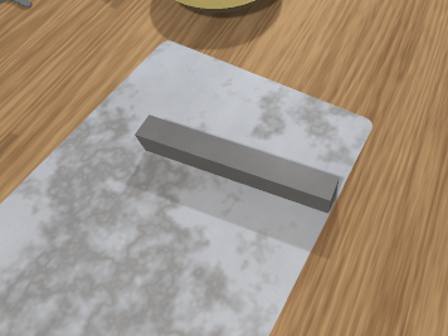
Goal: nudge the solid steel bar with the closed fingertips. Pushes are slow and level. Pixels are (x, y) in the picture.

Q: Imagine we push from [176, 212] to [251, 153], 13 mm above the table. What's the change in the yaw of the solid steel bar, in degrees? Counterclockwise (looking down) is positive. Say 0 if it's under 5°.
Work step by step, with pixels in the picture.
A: In the picture, it goes mostly right.
The center of mass is at [236, 162].
The push's line passes through the center of mass.
Pushing right, through the center of mass, slides it with almost no turn.
Answer: 0
